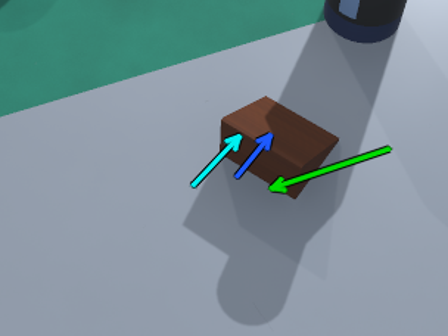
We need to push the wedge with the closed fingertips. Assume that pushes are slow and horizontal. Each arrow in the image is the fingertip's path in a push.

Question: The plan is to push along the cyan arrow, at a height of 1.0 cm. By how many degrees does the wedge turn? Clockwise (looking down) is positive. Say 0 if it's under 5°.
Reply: 25
